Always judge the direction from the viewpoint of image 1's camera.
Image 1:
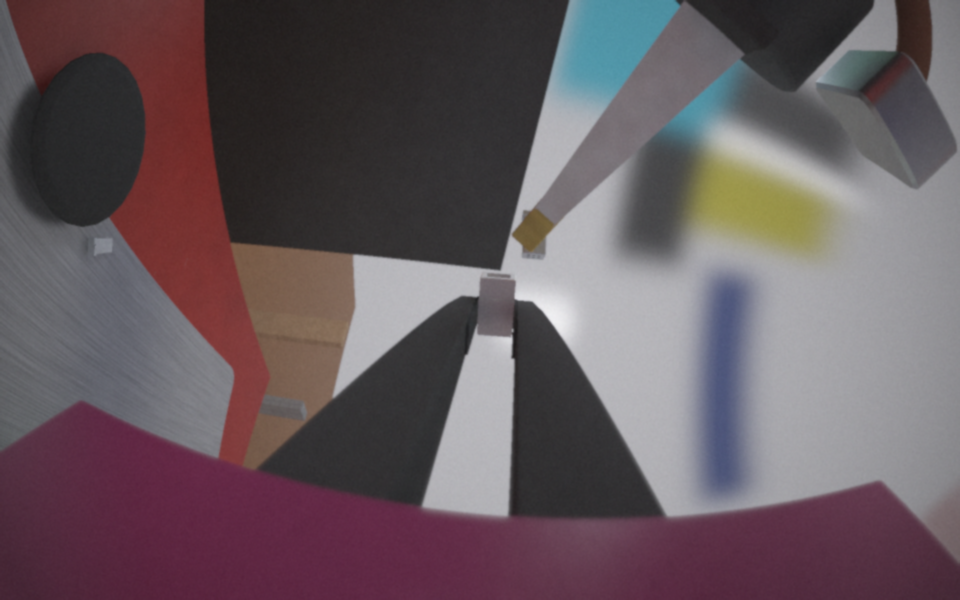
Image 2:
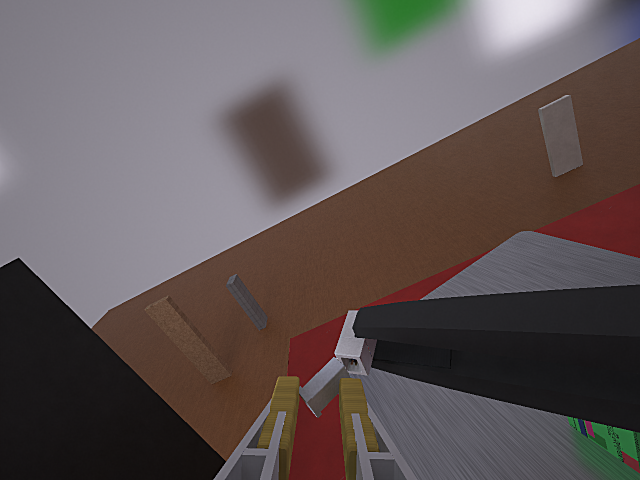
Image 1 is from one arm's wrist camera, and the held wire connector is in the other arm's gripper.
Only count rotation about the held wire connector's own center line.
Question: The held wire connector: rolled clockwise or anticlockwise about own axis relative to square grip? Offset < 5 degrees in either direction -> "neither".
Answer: Clockwise
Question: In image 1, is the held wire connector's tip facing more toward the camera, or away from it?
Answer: Toward
